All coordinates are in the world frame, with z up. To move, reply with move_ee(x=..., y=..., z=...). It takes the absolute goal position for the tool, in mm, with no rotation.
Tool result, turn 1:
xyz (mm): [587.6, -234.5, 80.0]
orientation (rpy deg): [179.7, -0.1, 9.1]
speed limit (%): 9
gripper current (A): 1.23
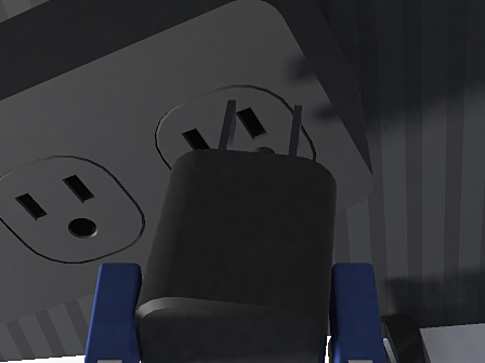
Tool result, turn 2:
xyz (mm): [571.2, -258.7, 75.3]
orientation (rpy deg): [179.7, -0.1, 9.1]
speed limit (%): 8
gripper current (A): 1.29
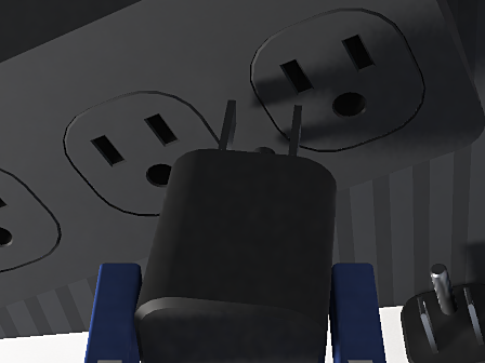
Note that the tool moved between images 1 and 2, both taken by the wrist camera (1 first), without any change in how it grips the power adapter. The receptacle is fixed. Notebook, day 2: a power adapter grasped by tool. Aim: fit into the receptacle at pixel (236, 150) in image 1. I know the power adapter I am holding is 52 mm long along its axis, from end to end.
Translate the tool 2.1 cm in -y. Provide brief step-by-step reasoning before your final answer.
Now at [571.2, -258.7, 75.3]
Move by [0.0, -21.0, 0.0]
x: 571.2 + 0.0 = 571.2
y: -258.7 - 21.0 = -279.7
z: 75.3 + 0.0 = 75.3
Answer: move_ee(x=571.2, y=-279.7, z=75.3)
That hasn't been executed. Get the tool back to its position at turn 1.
move_ee(x=587.6, y=-234.5, z=80.0)
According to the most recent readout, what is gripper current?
1.29 A
